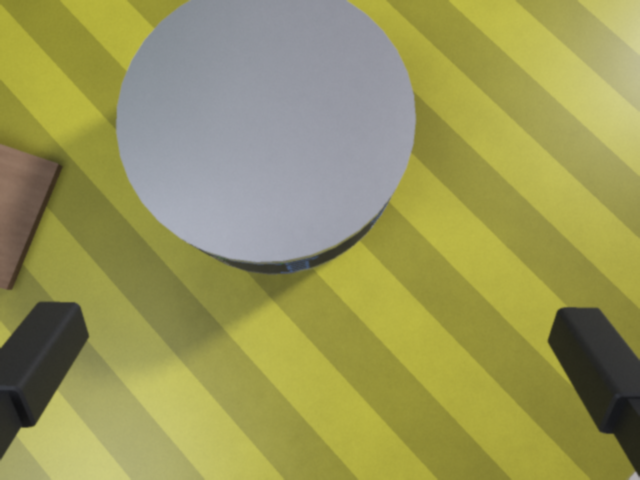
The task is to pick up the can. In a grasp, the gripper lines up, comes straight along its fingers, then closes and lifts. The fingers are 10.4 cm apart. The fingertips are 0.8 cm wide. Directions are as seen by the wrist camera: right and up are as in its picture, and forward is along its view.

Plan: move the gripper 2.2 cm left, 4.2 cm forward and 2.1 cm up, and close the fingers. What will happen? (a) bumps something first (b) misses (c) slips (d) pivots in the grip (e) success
c
